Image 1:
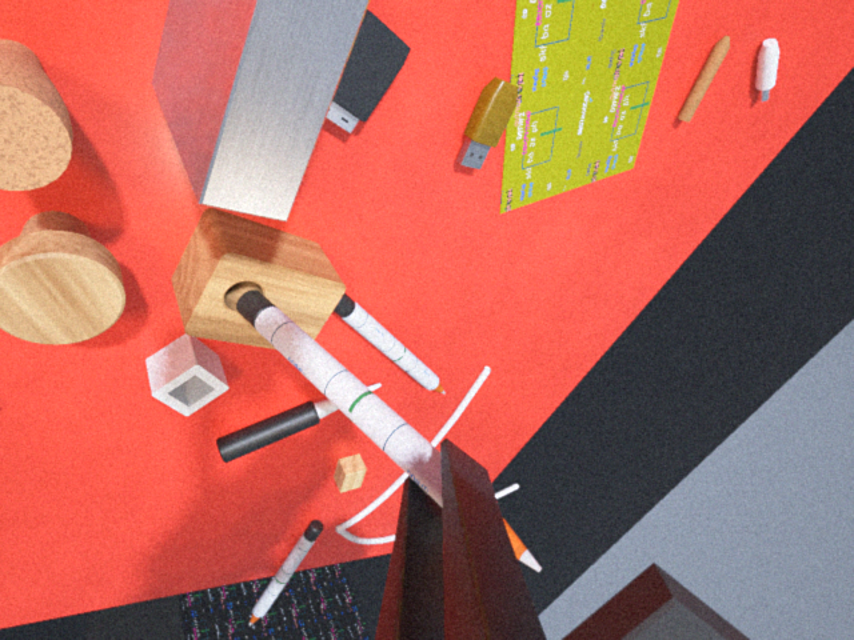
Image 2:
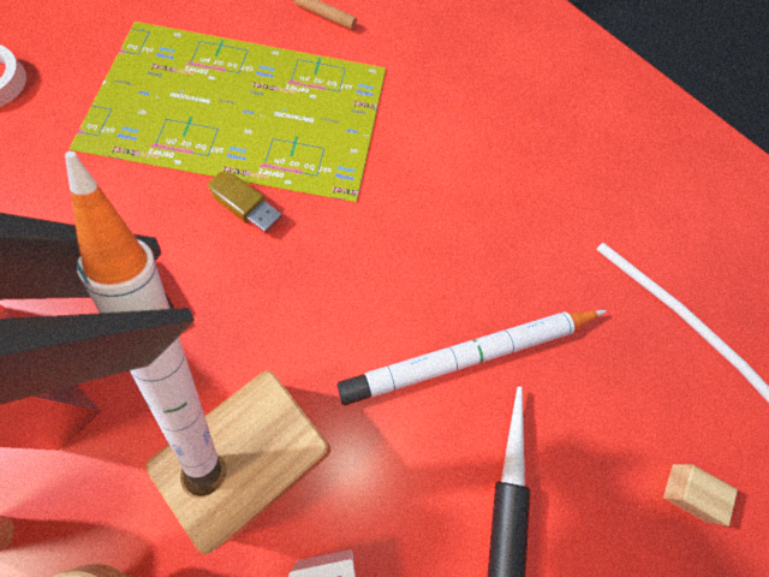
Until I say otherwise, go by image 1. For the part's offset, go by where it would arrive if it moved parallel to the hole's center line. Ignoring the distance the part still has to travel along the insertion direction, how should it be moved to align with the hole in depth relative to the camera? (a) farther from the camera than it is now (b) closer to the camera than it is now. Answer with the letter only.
b
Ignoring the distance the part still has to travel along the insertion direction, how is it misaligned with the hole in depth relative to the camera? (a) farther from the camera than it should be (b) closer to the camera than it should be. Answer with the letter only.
a
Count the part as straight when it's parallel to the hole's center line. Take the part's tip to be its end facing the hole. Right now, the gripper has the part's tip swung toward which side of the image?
Left
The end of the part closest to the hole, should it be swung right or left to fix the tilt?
It should be swung right.
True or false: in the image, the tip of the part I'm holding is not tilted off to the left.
False
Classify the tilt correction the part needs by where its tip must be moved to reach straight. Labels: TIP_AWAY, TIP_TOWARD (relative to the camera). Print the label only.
TIP_AWAY
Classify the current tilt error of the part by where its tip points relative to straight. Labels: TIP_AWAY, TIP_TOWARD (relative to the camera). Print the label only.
TIP_TOWARD
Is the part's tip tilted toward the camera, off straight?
Yes.
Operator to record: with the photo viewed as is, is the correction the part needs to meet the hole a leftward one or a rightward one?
Leftward
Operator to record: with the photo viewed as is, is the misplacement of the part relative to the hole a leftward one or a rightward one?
Rightward
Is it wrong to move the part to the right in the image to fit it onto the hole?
Yes
